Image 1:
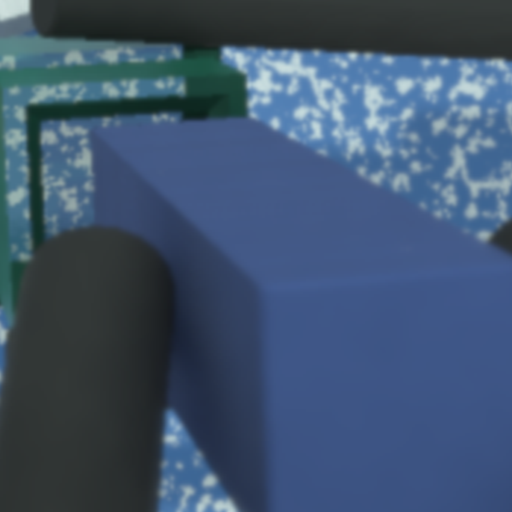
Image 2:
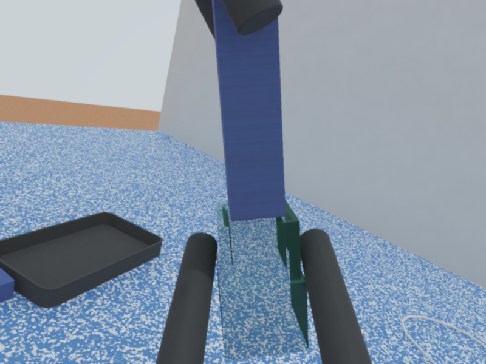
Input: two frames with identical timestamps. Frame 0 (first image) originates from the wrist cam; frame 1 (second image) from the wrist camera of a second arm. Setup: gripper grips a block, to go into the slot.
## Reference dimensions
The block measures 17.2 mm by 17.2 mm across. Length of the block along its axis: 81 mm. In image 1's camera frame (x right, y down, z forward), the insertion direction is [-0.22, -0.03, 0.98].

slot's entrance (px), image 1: (131, 203)
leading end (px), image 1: (174, 203)
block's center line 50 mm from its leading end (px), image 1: (285, 305)
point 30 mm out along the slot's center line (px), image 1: (182, 257)
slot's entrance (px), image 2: (254, 211)
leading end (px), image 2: (255, 210)
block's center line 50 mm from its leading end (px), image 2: (245, 52)
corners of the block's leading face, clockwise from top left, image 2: (228, 204), (276, 200), (285, 216), (231, 221)
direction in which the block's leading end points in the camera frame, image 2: [0.06, 0.96, 0.26]
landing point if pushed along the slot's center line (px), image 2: (255, 215)
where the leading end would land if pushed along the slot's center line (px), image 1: (171, 200)
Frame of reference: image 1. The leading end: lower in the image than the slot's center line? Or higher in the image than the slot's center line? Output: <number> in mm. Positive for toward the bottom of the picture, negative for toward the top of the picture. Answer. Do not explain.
-0.1
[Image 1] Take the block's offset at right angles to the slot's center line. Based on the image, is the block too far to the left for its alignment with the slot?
No
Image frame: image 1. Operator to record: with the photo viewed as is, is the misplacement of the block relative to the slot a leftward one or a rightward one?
Rightward
